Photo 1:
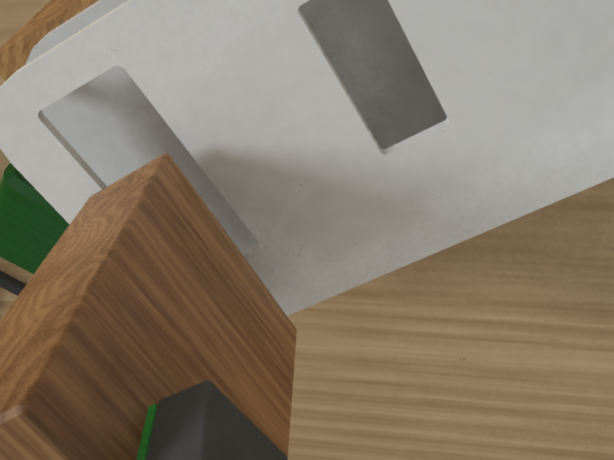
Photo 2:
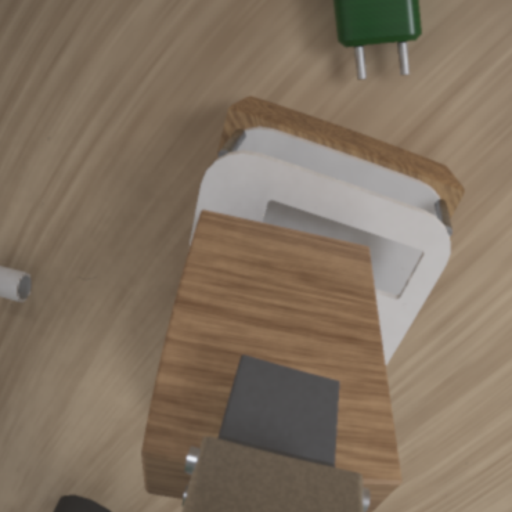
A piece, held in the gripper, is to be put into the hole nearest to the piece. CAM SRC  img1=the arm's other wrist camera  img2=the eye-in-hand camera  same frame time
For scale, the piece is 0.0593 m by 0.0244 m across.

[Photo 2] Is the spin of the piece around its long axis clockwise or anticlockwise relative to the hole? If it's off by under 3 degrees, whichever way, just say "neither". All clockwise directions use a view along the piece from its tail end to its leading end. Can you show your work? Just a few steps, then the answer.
Across its leading end, its midline runs from [199, 236] to [356, 269]
Matched to the hole, that would run from [199, 235] to [356, 270]
So it's rolled about 1° anticlockwise
Answer: neither

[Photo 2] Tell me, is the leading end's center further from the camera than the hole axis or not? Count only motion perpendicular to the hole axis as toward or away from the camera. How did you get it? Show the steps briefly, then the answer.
Photo 2: leading end at [279, 253], hole at [337, 252]
Photo 1: leading end at [197, 266], hole at [155, 184]
Let g be the gap along the axis, d the offset away from photo 2's camera, and s the offset to the right in photo 2
s ≈ -20.4 mm
In photo 2 it looks 3.1 mm out along the axis: 0.57 g + 0.81 d + 0.08 s = 3.1
In photo 1 it looks 16.6 mm out along the axis: 0.57 g - 0.7 d - 0.43 s = 16.6
Solving: g = 11.2 mm, d = -2.1 mm
Answer: No

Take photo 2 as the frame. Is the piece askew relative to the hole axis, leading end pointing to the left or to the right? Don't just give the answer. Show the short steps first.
Leading end at [279, 253]
30 mm back along its center line: [274, 316]
If it were straight, that would be at [262, 310]
The difference has a component of 13.3 px to the right
At about 3.27 px/mm, that's 13.3 / 3.27 = 4.1 mm
Its tail end leans asin(4.1 / 30) = 8° that way, so its leading end points to the left
Answer: Left
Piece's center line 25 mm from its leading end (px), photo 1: [179, 324]
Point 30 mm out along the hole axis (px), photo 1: [131, 258]
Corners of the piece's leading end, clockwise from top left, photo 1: [92, 198], [167, 154], [294, 329], [224, 362]
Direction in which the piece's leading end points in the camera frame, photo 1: [0.03, -0.46, 0.89]
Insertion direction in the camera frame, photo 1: [0.00, -0.59, 0.81]
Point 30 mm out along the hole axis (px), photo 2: [329, 305]
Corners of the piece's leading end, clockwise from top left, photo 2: [203, 209], [367, 246], [347, 291], [195, 260]
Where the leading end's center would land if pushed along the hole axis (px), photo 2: [284, 236]
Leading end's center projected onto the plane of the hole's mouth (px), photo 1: [203, 240]

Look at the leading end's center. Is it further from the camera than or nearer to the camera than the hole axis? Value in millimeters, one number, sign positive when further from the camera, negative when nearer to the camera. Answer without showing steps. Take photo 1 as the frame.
13.6

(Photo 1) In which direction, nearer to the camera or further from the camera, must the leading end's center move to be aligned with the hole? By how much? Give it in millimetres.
13.6 mm nearer
